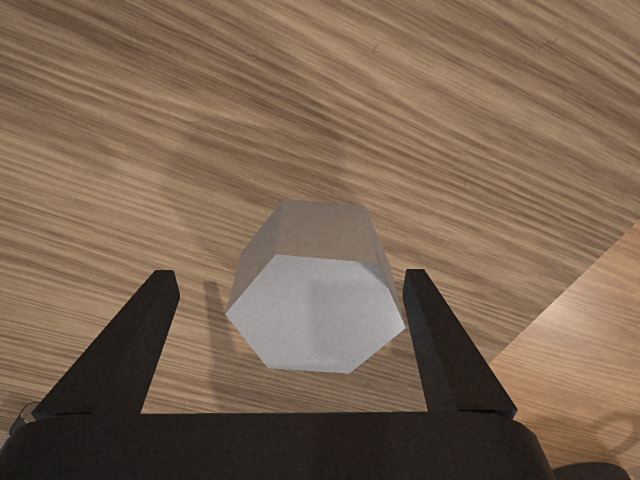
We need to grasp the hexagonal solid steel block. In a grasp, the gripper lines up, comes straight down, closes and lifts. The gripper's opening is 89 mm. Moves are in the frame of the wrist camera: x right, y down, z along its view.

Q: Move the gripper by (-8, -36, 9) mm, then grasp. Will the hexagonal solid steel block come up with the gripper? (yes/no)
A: no

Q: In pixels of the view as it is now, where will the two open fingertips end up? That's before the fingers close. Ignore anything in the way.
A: (165, 193) and (379, 193)
